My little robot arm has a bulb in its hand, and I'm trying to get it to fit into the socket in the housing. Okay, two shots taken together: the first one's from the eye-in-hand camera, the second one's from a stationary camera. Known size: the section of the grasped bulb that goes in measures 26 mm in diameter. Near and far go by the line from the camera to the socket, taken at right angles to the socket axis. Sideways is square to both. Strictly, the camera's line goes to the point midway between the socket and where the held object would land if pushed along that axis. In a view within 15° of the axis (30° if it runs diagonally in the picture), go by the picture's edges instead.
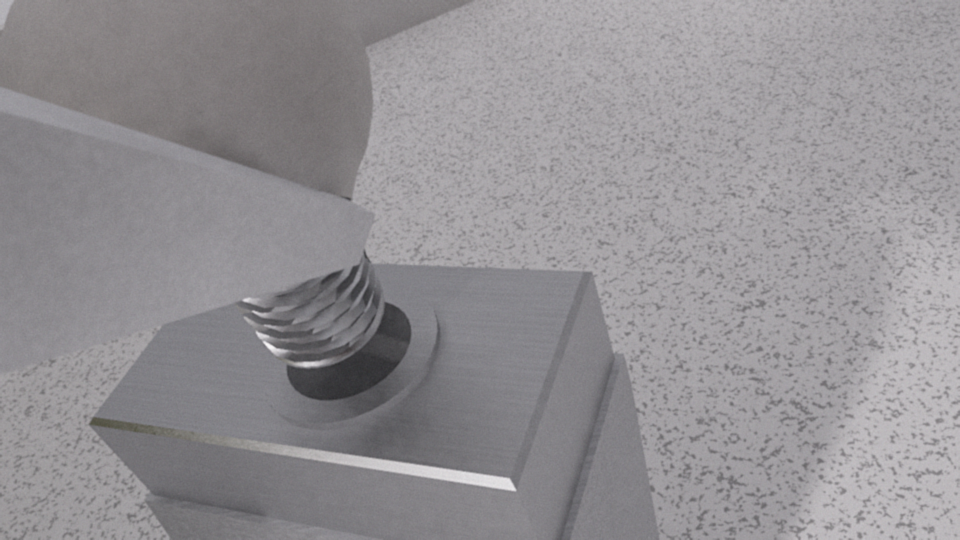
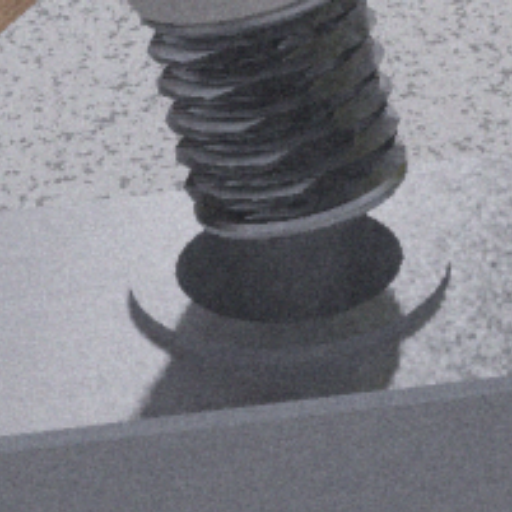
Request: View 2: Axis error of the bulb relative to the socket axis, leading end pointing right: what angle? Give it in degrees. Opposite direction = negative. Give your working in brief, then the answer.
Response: Leading end at (302, 195)
20 mm back along its center line: (260, 29)
If it were straight, that would be at (287, 34)
The difference has a component of 26.3 px left
At about 9.08 px/mm, that's 26.3 / 9.08 = 2.9 mm
Its rear end leans asin(2.9 / 20) = 8° that way, so its leading end points right
Answer: 8
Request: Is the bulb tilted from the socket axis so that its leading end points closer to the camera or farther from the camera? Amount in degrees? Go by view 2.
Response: Closer, 8°
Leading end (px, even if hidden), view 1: (324, 315)
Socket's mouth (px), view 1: (348, 347)
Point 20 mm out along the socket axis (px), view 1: (309, 276)
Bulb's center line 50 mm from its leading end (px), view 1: (216, 130)
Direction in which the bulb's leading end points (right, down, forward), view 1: [0.19, 0.60, 0.78]
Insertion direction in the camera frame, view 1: [0.27, 0.72, 0.64]
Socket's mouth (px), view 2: (289, 261)
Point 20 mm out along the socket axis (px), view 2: (274, 106)
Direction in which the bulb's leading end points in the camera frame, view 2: [0.21, 0.82, 0.54]
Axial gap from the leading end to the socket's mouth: 8.8 mm
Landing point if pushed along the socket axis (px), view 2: (308, 262)
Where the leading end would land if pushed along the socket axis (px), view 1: (340, 344)
